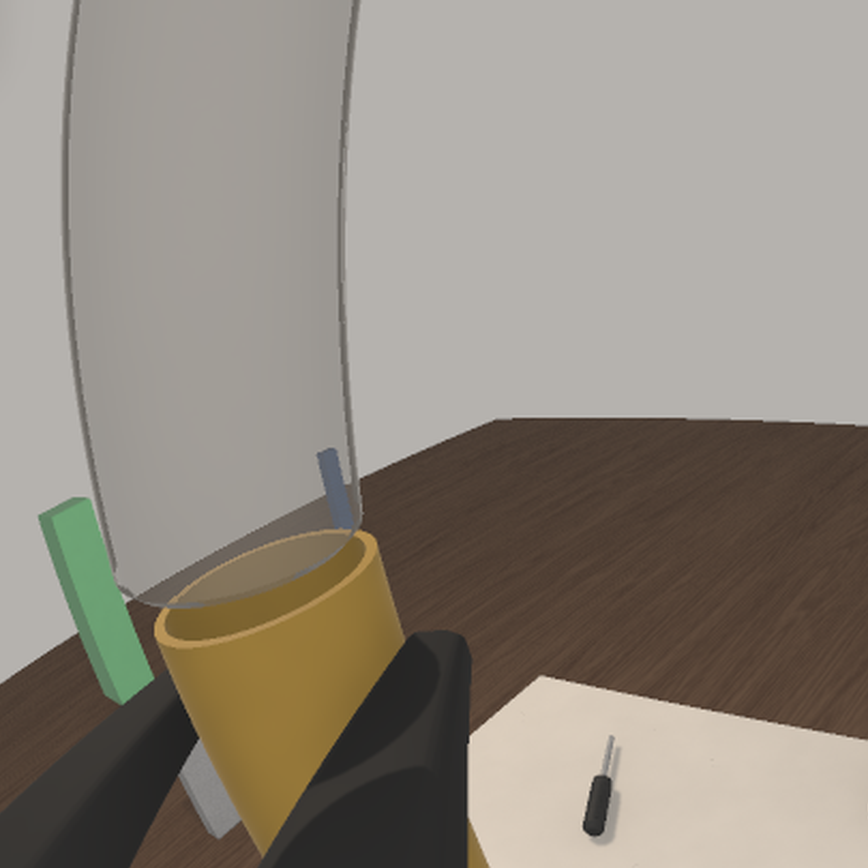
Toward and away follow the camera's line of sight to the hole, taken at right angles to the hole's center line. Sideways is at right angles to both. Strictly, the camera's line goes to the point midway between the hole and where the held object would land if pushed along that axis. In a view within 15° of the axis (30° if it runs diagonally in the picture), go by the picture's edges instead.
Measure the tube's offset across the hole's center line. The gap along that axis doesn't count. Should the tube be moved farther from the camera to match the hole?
Yes

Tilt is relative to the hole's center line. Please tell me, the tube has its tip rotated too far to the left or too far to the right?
Too far to the left.
